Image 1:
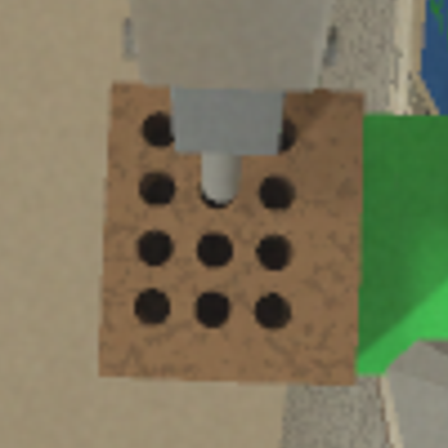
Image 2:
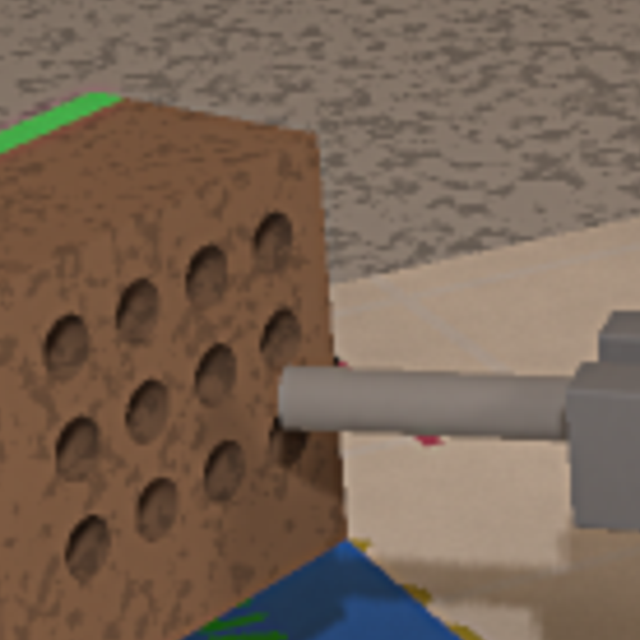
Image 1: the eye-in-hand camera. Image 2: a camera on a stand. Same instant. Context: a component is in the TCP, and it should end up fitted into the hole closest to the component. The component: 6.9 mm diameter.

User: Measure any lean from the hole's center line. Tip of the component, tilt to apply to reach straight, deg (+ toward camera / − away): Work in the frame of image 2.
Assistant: -19°

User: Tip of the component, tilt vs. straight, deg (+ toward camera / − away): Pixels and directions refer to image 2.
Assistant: 19°

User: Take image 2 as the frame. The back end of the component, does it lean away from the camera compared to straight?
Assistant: Yes

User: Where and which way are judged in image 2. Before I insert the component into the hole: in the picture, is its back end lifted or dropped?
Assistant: Lifted

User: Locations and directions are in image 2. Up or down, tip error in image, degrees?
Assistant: Down 10°
